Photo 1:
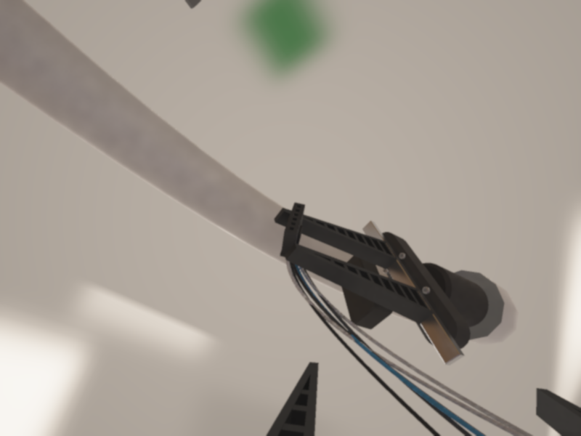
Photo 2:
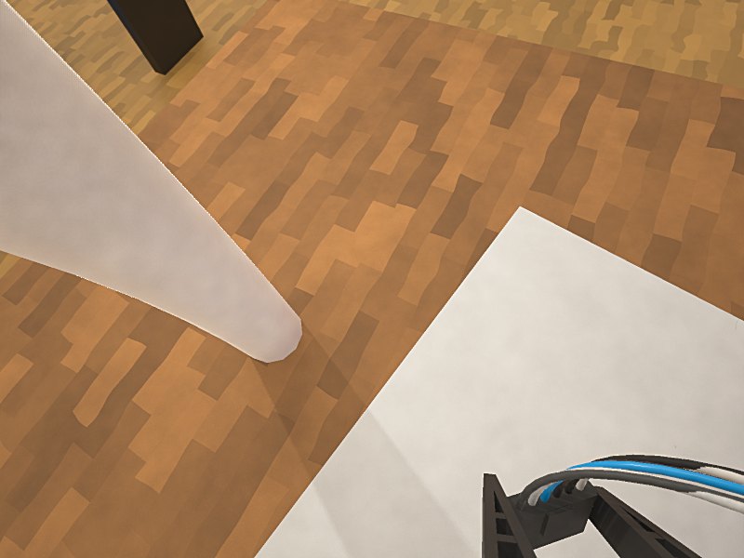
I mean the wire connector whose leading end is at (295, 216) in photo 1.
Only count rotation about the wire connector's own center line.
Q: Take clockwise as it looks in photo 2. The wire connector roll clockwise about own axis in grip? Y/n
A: no
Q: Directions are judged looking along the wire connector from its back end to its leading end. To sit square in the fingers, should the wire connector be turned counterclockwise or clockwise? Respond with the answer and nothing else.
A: clockwise
